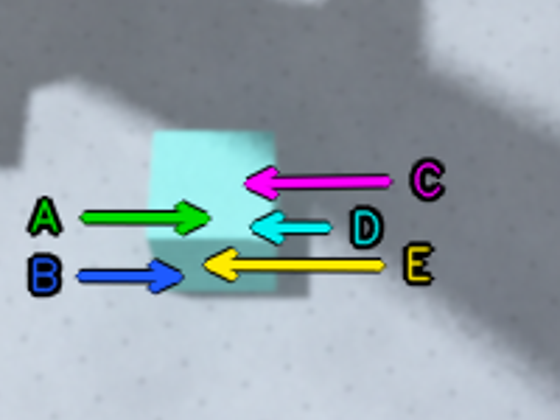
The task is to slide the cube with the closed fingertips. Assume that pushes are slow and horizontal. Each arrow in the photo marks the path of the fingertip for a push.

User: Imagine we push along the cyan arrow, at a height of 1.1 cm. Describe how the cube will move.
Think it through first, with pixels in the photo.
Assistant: The push goes from (326, 227) to (257, 227).
In the photo, it goes mostly left.
The center of mass is at (216, 213). Projected to the push's height, it's at (219, 227).
The push's line passes through the center of mass.
Pushing left, through the center of mass, slides it with almost no turn.
Answer: It slides along with almost no turn.
